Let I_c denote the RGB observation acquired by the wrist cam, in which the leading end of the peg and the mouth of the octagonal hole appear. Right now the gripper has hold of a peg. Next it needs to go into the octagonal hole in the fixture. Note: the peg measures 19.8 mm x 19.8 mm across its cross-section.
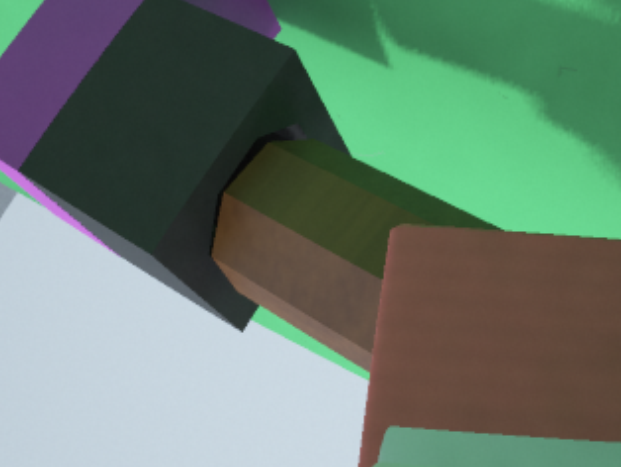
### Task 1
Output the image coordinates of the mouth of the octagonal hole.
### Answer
[264, 201]

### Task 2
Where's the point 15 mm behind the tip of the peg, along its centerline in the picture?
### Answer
[363, 263]

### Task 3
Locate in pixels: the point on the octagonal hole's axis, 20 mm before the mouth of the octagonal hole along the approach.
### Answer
[392, 269]

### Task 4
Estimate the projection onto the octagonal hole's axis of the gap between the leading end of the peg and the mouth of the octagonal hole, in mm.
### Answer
3 mm

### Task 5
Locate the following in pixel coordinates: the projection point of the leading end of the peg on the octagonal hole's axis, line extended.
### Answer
[281, 210]

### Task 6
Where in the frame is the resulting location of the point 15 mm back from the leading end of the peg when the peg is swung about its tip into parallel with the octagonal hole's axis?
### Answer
[371, 266]

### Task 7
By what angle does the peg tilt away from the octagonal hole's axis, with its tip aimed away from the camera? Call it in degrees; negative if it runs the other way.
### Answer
+9
